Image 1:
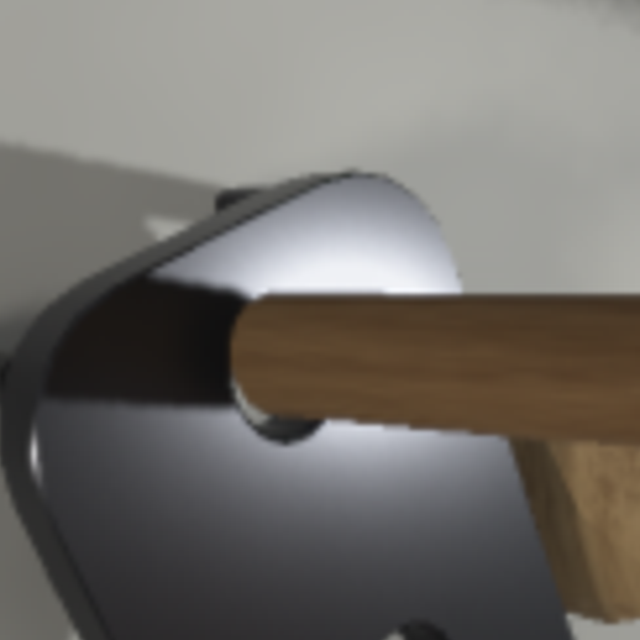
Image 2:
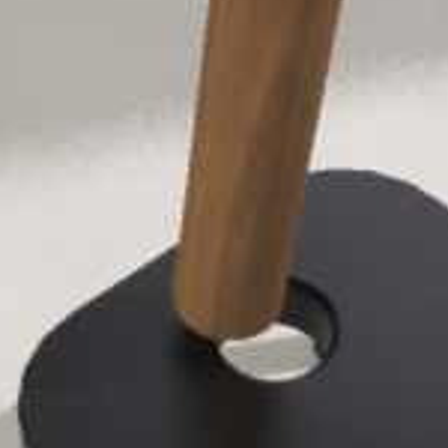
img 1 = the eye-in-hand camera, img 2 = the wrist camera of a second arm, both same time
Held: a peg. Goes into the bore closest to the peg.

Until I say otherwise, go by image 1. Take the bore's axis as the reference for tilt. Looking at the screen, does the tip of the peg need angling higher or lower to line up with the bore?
Higher
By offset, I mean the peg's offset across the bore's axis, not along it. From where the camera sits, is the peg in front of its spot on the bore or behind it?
in front
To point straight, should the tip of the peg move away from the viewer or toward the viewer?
away
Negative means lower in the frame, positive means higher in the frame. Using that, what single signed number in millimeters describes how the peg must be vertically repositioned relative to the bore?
-1.6 mm
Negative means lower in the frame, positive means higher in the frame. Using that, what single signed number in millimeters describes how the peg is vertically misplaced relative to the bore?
+1.6 mm
